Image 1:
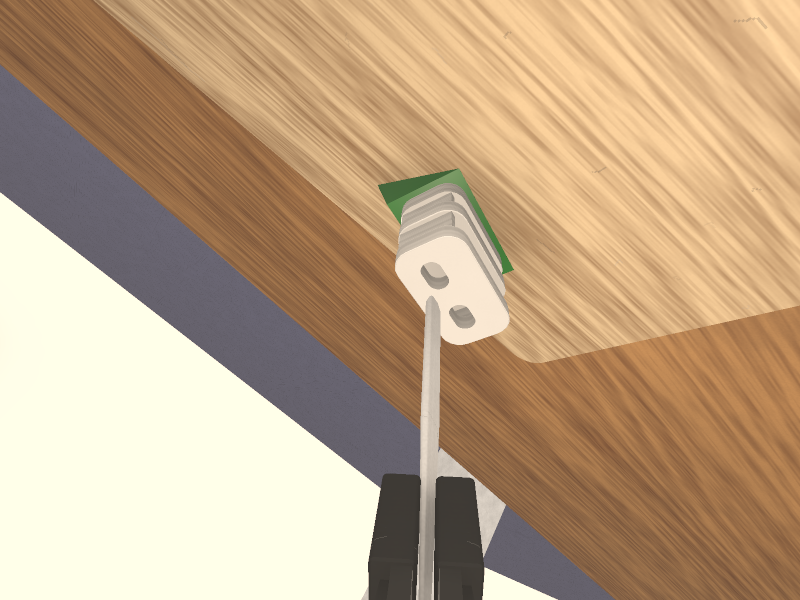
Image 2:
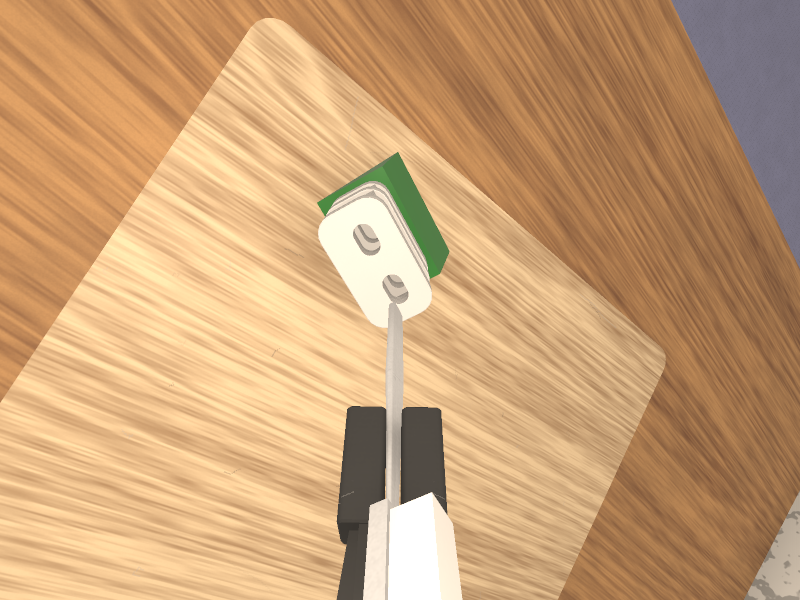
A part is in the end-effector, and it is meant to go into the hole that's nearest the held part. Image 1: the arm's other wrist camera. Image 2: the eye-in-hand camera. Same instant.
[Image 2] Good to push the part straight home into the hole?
Yes. It's lined up and straight, so slide it straight in.

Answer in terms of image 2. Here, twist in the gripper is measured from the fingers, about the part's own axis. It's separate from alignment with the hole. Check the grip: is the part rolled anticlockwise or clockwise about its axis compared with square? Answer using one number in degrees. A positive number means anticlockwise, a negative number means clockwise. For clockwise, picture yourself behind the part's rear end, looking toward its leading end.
29
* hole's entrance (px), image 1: (434,276)
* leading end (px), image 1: (433,300)
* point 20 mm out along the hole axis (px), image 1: (434,309)
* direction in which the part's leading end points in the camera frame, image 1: [0.07, -0.65, 0.76]
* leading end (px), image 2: (395,307)
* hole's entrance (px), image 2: (395,289)
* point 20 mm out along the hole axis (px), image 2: (395,307)
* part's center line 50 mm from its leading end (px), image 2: (394,372)
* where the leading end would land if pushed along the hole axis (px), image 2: (396,292)
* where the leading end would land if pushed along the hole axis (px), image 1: (434,273)
